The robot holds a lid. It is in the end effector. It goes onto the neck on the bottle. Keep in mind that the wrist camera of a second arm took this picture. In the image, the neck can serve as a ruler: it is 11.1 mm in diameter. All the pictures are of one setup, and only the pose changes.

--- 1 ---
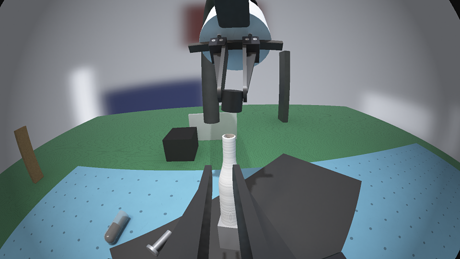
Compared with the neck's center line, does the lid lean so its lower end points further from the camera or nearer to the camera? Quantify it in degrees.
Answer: 0°
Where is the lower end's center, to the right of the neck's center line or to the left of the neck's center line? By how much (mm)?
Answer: 3 mm right
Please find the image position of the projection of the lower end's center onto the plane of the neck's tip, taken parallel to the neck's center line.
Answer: [232, 135]
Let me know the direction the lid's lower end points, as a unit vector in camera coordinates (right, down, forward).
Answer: [-0.07, 0.93, 0.36]

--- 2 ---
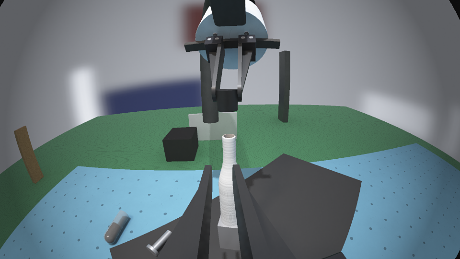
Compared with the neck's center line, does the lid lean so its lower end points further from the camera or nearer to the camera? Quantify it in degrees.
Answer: 0°
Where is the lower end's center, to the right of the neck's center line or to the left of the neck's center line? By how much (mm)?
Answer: 1 mm left
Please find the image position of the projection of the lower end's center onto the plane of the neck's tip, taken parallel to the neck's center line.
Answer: [228, 136]
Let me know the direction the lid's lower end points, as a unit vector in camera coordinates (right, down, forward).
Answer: [0.03, 0.94, 0.35]

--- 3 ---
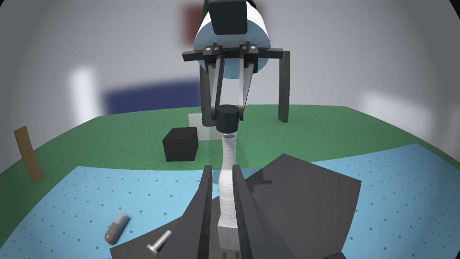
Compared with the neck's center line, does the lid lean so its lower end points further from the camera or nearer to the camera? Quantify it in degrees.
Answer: 11° further
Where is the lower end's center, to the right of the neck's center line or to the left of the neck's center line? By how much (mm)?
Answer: 1 mm left
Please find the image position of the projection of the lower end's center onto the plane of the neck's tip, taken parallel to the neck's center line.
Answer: [227, 140]
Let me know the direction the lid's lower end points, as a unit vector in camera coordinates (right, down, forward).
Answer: [-0.06, 0.85, 0.52]

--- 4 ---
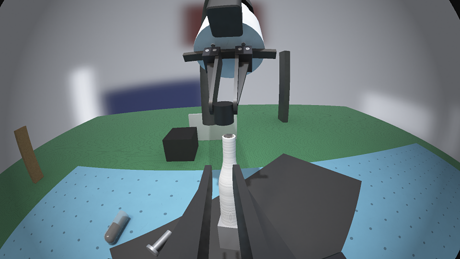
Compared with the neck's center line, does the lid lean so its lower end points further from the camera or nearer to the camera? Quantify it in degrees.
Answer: 5° further
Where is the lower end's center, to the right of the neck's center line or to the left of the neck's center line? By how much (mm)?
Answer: 4 mm left
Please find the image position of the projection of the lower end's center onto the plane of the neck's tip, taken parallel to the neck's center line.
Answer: [224, 133]
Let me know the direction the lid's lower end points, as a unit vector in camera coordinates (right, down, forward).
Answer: [0.05, 0.90, 0.43]

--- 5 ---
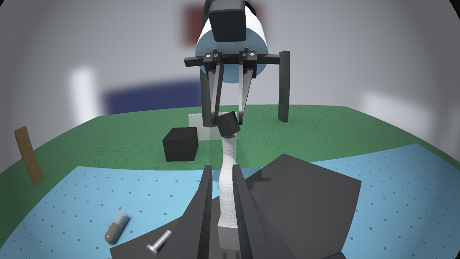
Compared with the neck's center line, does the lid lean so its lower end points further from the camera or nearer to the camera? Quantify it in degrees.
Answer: 12° nearer
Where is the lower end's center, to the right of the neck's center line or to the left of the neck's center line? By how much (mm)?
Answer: 2 mm right
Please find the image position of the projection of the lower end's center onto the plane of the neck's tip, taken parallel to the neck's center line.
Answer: [231, 137]
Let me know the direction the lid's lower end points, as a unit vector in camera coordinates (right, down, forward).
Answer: [0.33, 0.94, 0.14]

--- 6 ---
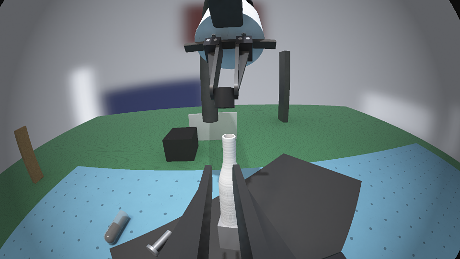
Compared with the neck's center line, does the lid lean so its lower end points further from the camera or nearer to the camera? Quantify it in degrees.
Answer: 14° nearer
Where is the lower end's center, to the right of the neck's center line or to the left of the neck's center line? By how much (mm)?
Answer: 3 mm left
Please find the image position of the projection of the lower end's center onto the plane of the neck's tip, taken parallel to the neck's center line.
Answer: [225, 133]
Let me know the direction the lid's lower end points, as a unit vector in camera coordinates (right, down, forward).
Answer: [0.01, 0.99, 0.12]

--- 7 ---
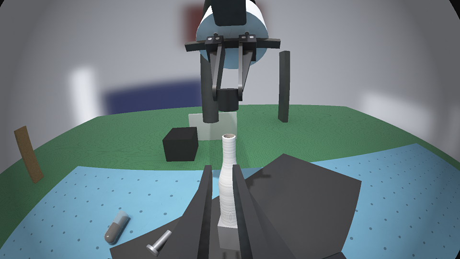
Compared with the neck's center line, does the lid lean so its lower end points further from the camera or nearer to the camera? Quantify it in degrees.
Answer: 0°
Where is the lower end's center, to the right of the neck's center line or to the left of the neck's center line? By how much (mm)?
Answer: 0 mm
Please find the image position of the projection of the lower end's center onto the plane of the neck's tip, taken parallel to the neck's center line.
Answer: [228, 136]
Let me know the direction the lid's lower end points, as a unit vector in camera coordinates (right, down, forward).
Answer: [0.03, 0.94, 0.35]

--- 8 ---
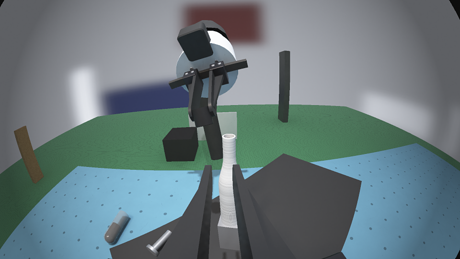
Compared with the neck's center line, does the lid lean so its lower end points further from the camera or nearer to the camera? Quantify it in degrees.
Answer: 15° nearer
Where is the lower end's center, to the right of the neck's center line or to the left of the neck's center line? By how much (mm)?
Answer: 20 mm left
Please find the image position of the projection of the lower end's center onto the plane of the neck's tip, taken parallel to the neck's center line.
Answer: [205, 130]
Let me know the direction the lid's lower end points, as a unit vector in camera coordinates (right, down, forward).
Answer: [0.23, 0.97, 0.11]
